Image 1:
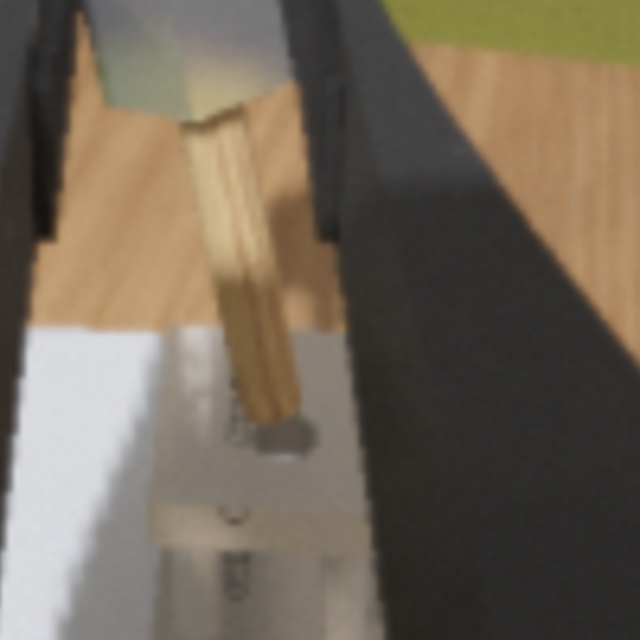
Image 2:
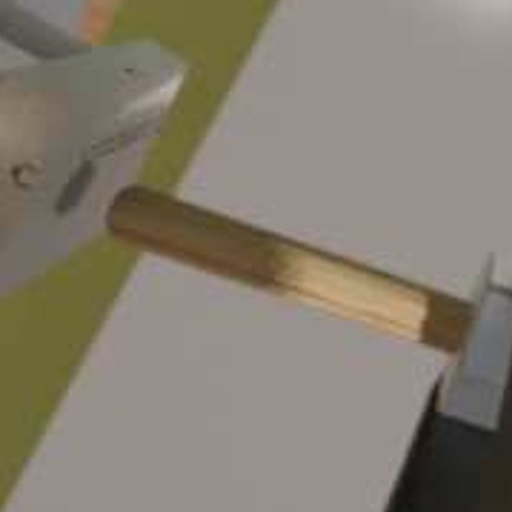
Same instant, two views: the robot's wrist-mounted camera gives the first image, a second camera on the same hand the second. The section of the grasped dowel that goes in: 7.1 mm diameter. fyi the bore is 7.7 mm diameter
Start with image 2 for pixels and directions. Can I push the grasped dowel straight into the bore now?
No. Tilt the grasped dowel's tail end 9° toward the bottom of the picture and 6° to the far side, pivoting on its leading end. Shift the grasped dowel 0.003 m to the far side. Then slide it straight in.
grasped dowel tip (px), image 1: (272, 408)
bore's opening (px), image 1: (284, 435)
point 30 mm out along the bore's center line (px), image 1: (291, 210)
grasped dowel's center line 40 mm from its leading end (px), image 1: (208, 99)
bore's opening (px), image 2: (76, 189)
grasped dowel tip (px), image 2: (118, 209)
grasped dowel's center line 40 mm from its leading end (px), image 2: (439, 320)
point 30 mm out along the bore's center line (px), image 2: (306, 307)
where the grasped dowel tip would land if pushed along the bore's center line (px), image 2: (69, 184)
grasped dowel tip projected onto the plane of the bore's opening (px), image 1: (270, 449)
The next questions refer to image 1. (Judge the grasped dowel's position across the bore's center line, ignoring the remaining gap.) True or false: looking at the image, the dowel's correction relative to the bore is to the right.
True
